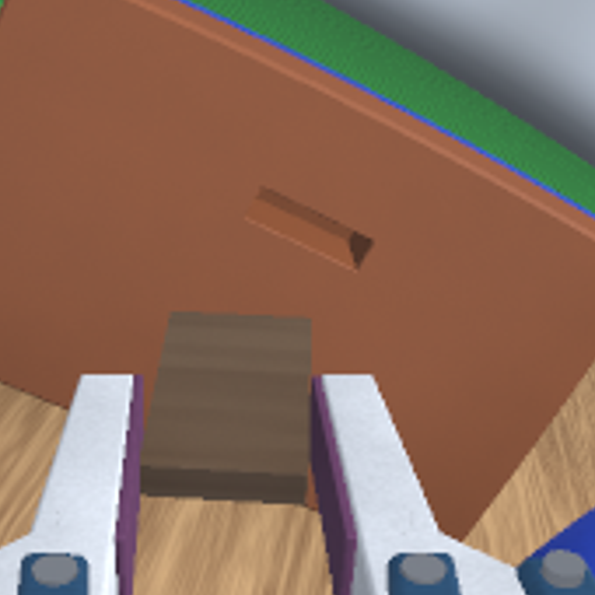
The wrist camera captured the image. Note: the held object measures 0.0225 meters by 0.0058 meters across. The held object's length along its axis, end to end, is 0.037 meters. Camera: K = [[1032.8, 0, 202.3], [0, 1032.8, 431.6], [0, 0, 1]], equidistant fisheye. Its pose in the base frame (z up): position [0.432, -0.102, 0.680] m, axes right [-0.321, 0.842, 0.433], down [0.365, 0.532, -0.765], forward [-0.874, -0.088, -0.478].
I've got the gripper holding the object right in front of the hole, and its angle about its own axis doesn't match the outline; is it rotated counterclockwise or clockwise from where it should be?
It's rotated 25.4° counterclockwise from where it should be.
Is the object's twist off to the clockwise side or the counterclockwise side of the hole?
counterclockwise
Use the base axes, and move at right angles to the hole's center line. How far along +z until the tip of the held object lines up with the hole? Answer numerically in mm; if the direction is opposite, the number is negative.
12
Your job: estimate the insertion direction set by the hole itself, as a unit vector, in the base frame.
[-0.94, -0.34, 0.00]
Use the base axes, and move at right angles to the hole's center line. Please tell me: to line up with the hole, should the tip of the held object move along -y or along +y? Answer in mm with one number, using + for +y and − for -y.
8
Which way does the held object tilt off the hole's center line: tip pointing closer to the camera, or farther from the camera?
closer
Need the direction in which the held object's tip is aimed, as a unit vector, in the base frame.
[-0.93, -0.33, 0.16]
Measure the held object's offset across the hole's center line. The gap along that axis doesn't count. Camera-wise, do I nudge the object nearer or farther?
nearer
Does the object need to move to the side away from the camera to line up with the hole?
No
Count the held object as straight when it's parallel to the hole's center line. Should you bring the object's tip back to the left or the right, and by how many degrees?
The left, 5.6°
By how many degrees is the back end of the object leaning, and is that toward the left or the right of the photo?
5.6°, toward the left.
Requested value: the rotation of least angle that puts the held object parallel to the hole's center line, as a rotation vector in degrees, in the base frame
[3, -9, 1]
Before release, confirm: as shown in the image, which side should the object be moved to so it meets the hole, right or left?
Right
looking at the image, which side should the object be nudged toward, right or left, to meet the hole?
right
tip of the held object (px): [240, 328]
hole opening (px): [310, 229]
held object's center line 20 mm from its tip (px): [231, 405]
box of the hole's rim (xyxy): [245, 187, 373, 270]
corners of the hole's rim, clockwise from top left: [261, 187], [373, 241], [356, 270], [245, 217]
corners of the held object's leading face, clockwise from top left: [170, 310], [311, 317], [309, 347], [171, 340]
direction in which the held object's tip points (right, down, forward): [0.09, -0.64, 0.77]
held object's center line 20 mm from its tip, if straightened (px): [243, 389]
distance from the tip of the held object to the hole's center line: 15 mm
